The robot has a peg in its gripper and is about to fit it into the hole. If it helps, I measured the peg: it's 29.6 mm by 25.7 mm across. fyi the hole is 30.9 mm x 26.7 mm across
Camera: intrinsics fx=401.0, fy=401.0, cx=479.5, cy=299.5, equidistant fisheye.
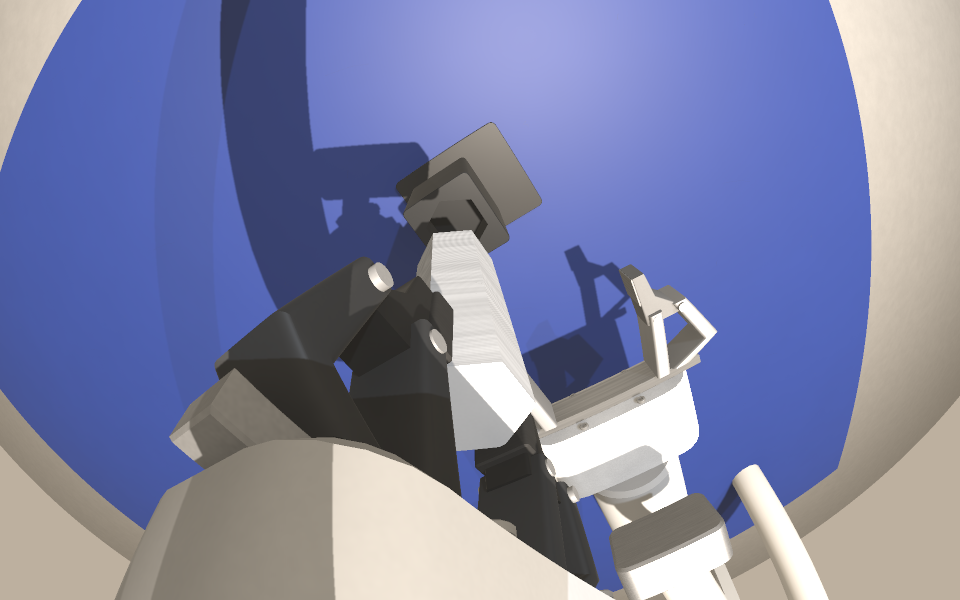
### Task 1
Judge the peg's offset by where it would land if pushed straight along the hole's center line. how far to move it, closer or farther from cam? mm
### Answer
closer, 1 mm
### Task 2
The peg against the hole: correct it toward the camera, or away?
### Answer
toward the camera
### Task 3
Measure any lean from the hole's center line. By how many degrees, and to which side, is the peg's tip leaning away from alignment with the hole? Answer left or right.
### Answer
1.8 degrees, left
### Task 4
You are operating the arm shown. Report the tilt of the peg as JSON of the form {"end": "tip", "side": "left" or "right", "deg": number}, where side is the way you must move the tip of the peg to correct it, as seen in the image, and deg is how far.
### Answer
{"end": "tip", "side": "right", "deg": 1.8}
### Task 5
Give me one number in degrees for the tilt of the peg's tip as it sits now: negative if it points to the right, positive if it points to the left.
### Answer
+1.8°
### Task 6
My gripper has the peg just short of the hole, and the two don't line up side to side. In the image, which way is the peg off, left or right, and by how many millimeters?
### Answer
Left, 1 mm
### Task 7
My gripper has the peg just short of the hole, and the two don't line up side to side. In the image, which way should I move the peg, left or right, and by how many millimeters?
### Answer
Right, 1 mm
